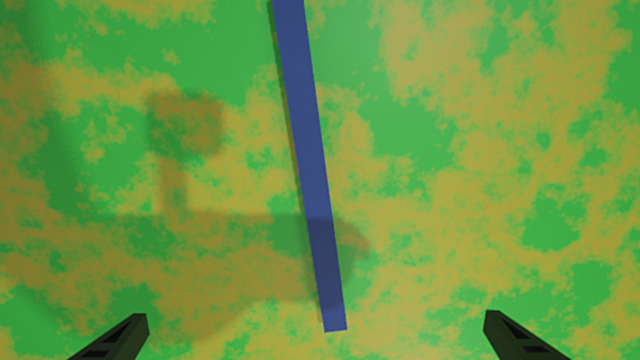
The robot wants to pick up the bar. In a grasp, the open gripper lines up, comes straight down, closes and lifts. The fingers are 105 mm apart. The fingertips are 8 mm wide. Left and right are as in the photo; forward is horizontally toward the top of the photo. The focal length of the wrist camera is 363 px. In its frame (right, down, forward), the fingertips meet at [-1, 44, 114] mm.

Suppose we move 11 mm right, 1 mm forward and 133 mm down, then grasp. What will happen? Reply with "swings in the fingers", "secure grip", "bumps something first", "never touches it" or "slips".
secure grip

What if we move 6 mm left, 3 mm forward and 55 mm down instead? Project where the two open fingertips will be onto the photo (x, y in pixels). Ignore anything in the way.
[186, 234] and [417, 233]
